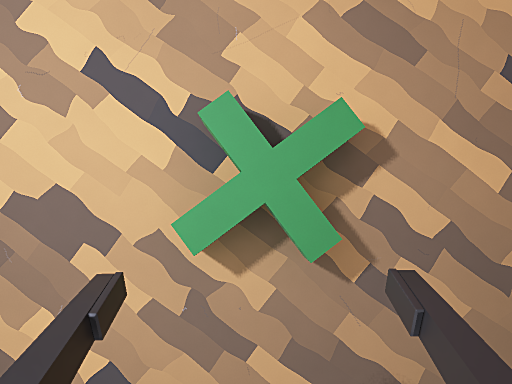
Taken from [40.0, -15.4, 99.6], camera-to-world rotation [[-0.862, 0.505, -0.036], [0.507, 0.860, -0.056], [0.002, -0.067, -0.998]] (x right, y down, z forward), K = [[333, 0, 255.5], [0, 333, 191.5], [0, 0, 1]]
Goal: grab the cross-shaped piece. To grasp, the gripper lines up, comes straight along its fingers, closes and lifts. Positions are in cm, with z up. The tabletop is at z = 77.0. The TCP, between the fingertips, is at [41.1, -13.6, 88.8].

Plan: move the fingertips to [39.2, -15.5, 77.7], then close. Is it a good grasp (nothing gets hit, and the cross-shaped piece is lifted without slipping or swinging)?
No

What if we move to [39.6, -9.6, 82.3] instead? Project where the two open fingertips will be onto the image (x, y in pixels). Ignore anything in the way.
[238, 310] and [401, 308]

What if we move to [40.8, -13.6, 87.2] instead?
[149, 270] and [374, 267]

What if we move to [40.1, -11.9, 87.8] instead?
[184, 305] and [423, 302]
